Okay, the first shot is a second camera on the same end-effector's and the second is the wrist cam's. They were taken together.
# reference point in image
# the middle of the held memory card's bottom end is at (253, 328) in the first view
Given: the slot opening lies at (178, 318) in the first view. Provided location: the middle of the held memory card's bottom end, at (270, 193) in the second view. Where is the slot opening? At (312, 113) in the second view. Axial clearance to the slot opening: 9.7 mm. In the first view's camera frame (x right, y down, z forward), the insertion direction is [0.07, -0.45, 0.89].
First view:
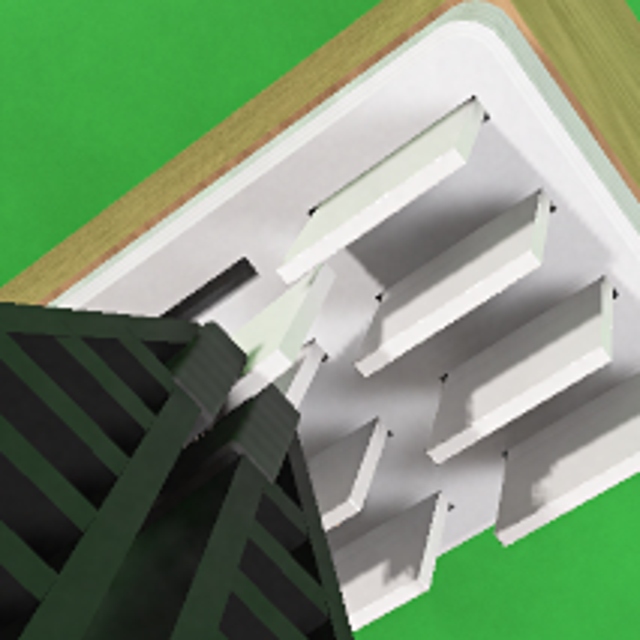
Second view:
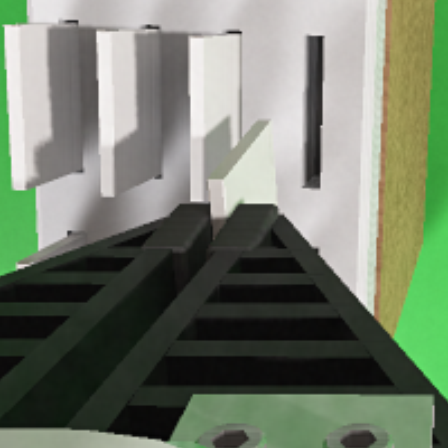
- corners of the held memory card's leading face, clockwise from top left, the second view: (258, 119), (271, 119), (281, 264), (268, 264)
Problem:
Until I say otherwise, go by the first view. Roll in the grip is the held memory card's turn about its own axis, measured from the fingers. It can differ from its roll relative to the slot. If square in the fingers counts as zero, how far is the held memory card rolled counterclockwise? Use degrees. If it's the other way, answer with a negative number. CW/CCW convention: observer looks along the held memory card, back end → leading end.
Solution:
0
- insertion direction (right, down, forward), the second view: [0.02, -0.23, 0.97]
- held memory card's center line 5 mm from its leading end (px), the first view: (245, 342)
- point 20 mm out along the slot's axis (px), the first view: (123, 388)
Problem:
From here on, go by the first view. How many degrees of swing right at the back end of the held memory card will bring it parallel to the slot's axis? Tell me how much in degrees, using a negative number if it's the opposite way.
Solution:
-4
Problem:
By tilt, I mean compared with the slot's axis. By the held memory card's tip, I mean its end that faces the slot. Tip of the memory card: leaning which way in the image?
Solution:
Left
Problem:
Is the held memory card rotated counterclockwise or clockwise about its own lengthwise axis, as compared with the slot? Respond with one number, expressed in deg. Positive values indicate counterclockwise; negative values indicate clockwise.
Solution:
3
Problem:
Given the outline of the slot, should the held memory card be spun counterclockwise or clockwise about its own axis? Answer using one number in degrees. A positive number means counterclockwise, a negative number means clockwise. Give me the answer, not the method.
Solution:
-3
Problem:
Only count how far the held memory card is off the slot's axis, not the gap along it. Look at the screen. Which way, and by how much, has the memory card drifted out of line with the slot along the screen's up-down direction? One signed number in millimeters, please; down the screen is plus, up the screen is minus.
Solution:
-3 mm
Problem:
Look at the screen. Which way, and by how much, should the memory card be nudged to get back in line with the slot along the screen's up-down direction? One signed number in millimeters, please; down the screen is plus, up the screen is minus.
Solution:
+3 mm
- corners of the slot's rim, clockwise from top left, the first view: (99, 358), (244, 256), (261, 276), (116, 377)
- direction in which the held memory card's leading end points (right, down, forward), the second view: [-0.01, -0.36, 0.93]
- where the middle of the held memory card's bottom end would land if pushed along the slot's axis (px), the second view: (283, 183)
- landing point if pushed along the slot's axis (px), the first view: (273, 297)
